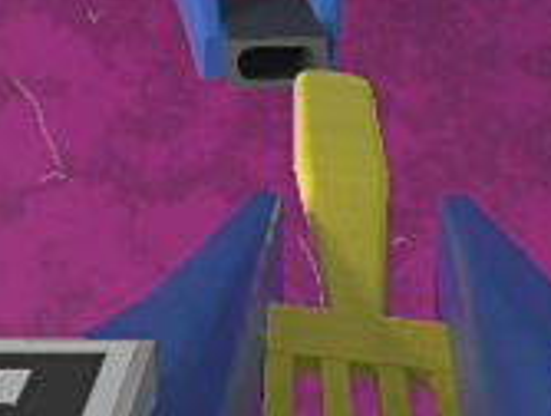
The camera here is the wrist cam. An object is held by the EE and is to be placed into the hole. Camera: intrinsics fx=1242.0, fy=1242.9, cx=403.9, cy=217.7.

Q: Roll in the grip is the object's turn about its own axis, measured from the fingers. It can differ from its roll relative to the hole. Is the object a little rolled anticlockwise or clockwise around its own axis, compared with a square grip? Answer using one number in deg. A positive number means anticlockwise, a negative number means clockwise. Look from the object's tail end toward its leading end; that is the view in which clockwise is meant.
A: -8
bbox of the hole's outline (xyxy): [236, 45, 318, 80]
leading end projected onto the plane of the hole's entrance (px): (325, 64)
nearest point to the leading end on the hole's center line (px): (283, 78)
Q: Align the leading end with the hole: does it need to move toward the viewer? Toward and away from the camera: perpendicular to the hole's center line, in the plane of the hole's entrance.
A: yes
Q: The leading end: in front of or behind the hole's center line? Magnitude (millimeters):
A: behind, 3.6 mm
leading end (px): (333, 79)
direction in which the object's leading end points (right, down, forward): [-0.08, -0.39, 0.92]
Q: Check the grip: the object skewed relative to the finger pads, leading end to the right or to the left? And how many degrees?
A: left, 3 deg
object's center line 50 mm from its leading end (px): (343, 191)
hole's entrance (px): (277, 63)
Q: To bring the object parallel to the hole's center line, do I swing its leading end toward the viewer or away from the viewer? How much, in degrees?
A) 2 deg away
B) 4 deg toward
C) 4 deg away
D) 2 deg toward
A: B
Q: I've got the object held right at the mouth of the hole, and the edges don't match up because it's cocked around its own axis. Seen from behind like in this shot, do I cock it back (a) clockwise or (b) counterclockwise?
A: b
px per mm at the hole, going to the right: 5.9
